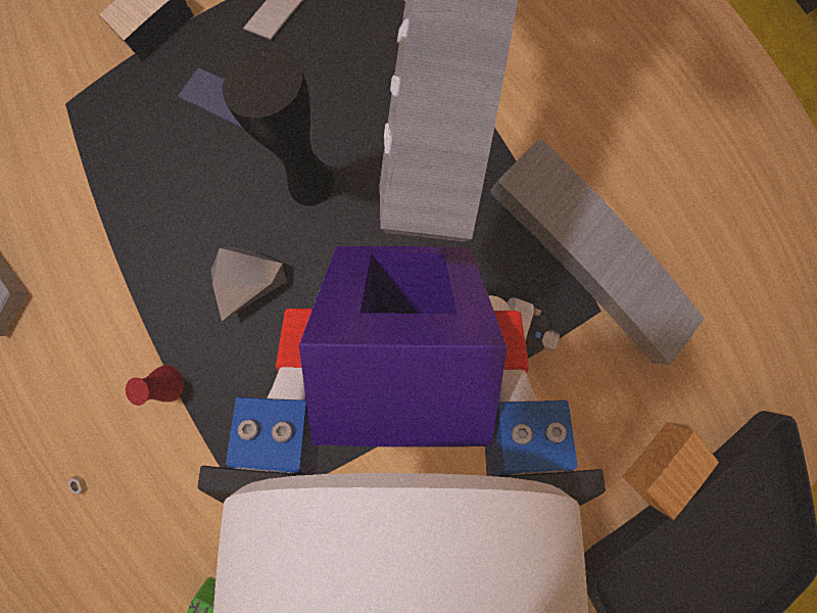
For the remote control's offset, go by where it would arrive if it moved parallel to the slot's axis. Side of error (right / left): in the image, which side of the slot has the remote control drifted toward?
Right
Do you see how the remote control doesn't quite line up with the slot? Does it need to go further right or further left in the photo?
It needs to go further left.
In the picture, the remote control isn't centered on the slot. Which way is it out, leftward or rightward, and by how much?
Rightward, 2.3 mm
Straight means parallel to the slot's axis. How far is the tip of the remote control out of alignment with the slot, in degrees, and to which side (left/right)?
7 degrees, left
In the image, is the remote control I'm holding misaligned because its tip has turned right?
No
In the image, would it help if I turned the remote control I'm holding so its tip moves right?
Yes
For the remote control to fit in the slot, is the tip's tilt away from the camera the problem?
Yes
